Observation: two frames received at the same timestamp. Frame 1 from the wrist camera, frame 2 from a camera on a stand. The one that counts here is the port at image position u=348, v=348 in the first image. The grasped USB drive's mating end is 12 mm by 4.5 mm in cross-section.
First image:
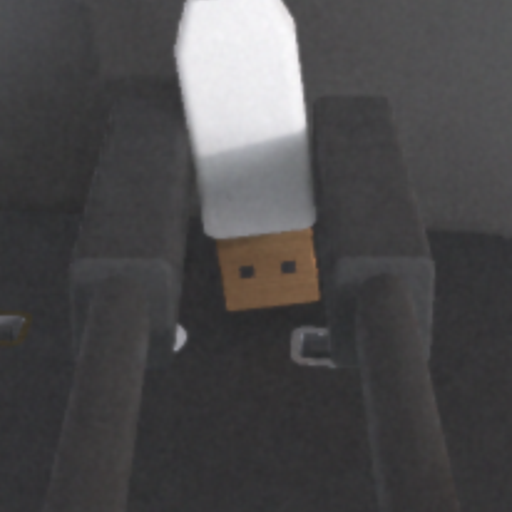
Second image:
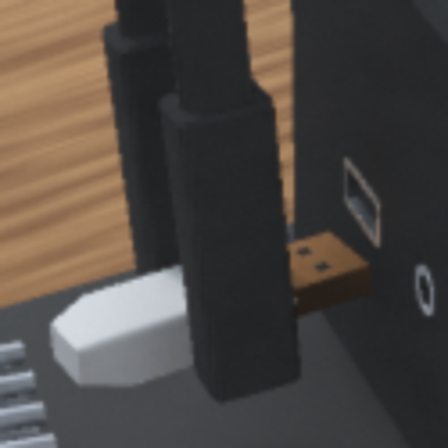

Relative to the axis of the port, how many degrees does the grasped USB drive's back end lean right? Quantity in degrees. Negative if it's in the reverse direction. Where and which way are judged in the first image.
-9

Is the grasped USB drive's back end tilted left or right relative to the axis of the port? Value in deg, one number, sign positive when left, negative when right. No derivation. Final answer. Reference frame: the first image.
9

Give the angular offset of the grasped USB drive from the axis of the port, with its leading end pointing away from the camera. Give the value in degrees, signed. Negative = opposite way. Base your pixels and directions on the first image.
-1
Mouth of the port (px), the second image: (361, 202)
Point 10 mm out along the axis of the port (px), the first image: (353, 283)
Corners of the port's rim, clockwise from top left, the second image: (346, 164), (377, 207), (377, 240), (346, 197)

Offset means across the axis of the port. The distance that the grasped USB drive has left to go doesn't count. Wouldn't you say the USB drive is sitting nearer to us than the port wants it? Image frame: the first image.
No

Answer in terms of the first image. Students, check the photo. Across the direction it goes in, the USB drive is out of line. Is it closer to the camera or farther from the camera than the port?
Farther
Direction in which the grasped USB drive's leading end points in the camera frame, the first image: [0.12, 0.93, 0.35]
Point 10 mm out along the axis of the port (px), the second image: (294, 216)
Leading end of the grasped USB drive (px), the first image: (273, 297)
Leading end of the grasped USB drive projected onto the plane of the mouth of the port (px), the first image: (271, 330)
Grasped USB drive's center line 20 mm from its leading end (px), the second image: (220, 304)
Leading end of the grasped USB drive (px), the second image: (350, 262)

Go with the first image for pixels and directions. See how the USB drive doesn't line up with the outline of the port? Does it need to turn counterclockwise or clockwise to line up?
clockwise
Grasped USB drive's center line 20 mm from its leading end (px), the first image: (253, 161)
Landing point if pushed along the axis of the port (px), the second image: (386, 254)

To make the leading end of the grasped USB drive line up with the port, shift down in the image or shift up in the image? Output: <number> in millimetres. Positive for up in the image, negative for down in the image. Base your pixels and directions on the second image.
8

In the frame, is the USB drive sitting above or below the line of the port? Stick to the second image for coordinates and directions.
Below
